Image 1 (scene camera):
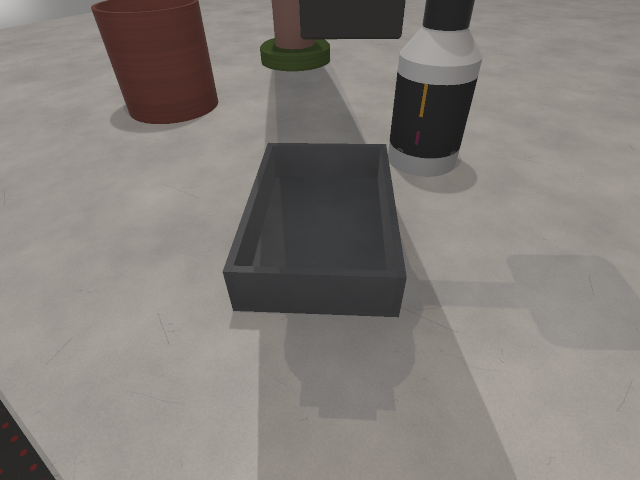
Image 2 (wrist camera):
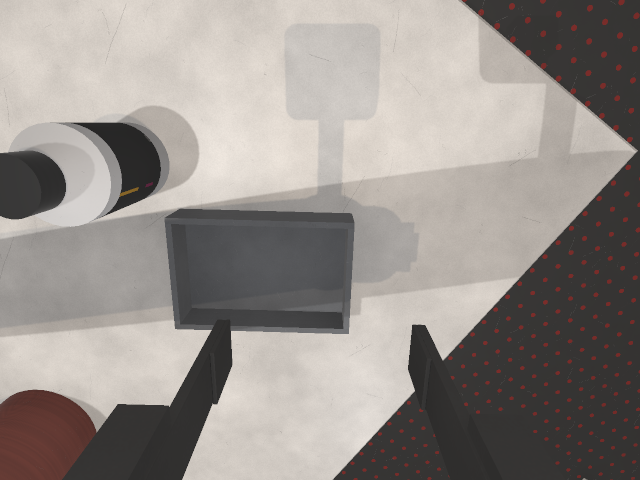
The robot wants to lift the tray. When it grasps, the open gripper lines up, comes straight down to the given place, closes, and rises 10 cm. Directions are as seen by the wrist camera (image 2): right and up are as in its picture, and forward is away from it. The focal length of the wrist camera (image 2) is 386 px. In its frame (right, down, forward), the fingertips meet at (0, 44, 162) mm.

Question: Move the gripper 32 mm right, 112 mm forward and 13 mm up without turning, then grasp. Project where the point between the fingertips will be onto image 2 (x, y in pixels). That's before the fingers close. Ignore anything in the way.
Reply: (365, 284)

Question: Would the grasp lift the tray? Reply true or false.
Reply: true
